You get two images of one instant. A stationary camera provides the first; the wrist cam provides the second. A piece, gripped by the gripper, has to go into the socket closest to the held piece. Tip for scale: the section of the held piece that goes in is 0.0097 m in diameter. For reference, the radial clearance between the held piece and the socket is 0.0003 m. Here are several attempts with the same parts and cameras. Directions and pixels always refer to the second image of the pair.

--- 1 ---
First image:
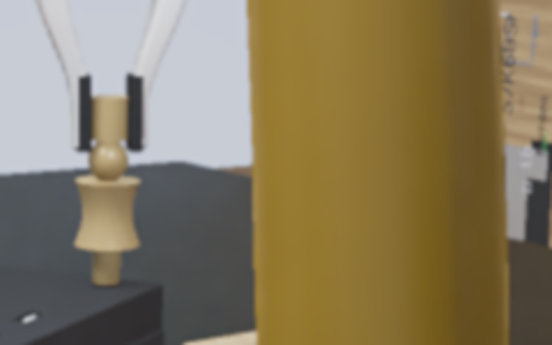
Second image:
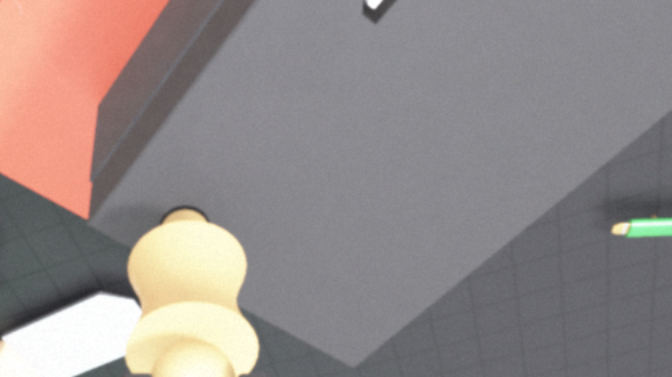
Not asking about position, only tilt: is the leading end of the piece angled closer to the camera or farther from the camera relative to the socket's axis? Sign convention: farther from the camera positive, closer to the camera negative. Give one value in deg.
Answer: 0
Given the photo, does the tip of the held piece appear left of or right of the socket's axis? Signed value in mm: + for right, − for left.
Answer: 0.0
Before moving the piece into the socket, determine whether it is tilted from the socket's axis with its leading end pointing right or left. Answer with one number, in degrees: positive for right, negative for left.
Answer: 0
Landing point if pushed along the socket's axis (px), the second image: (184, 226)
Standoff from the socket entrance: 0.7 mm

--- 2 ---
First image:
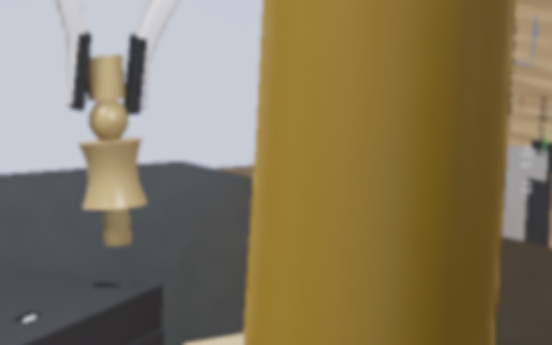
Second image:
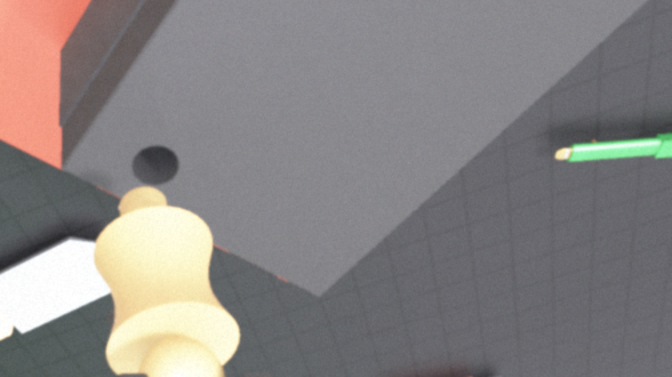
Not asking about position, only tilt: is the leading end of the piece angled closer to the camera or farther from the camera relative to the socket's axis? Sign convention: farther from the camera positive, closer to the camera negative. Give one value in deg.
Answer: -4
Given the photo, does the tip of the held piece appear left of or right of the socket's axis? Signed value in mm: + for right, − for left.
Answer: -3.7
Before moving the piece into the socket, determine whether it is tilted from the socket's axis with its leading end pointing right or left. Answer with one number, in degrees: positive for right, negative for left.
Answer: -4
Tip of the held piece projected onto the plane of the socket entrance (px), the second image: (138, 162)
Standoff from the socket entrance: 15.1 mm

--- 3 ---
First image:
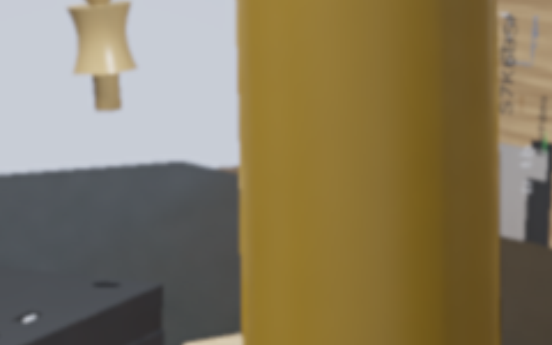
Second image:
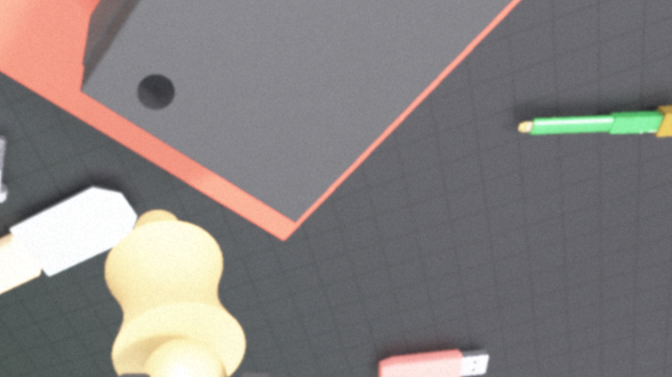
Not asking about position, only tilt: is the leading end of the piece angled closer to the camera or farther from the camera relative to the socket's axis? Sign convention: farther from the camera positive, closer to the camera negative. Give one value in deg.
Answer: 0
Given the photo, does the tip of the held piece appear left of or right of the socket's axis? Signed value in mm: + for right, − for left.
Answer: 0.0
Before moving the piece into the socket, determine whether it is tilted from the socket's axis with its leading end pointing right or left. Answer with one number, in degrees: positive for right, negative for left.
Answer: -6
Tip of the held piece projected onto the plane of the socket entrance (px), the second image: (155, 93)
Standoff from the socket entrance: 63.7 mm
